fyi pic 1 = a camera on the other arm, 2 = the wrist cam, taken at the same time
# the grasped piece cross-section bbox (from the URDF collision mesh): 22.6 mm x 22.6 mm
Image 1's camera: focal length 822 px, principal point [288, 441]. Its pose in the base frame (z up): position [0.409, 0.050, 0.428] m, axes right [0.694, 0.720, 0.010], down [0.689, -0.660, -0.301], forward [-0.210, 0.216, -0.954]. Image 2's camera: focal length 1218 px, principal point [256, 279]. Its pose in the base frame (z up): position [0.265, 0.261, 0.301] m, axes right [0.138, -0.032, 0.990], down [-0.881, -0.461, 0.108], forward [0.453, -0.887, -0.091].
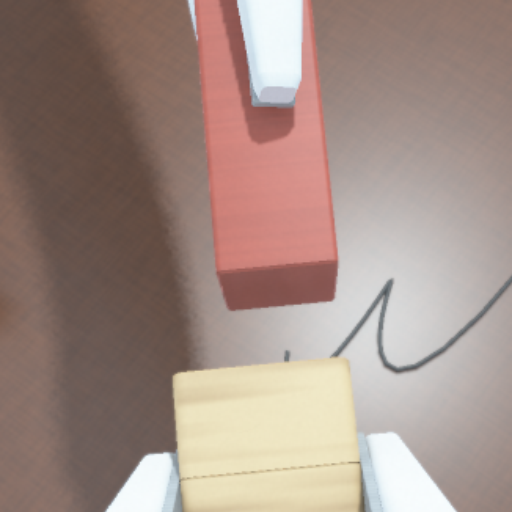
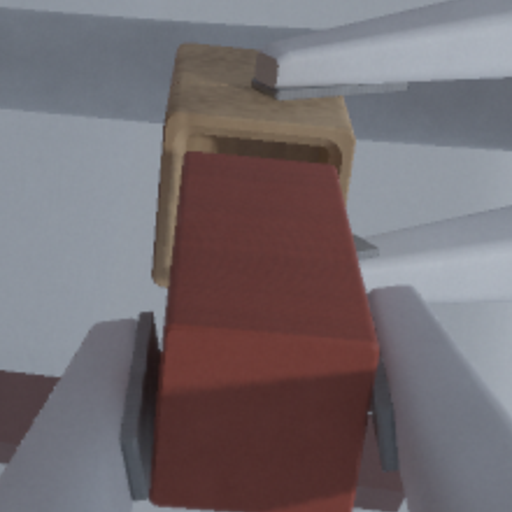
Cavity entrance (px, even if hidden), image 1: [264, 384]
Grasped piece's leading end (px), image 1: [279, 288]
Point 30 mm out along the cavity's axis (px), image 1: [250, 236]
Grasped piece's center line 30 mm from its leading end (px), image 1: [266, 146]
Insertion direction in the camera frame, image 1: [0.09, 0.98, -0.16]
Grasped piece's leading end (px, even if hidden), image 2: [252, 228]
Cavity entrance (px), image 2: [251, 211]
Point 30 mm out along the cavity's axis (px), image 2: [254, 287]
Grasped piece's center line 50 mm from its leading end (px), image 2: [259, 395]
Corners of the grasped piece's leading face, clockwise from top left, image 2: [186, 152], [334, 166], [315, 300], [174, 287]
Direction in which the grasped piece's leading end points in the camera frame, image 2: [-0.02, -0.41, 0.91]
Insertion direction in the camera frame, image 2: [-0.02, -0.41, 0.91]
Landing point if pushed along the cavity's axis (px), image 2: [251, 184]
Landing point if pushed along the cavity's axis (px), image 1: [288, 382]
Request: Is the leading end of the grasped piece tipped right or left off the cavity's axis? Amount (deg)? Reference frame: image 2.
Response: 0 degrees
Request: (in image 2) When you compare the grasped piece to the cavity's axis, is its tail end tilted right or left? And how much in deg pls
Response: 0 degrees
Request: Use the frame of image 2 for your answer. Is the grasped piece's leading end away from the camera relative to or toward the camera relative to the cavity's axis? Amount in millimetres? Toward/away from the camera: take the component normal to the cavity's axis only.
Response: Toward, 5 mm
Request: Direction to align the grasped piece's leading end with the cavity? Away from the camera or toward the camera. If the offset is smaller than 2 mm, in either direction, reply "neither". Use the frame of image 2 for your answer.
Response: Away
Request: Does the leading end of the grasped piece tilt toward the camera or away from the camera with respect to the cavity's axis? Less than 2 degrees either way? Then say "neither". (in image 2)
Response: neither
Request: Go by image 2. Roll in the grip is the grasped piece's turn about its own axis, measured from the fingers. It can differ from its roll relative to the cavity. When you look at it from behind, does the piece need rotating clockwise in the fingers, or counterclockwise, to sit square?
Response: counterclockwise
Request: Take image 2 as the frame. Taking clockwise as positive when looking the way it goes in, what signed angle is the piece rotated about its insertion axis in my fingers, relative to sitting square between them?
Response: 14°
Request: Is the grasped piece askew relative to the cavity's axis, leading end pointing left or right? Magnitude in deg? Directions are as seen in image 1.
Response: 0 degrees
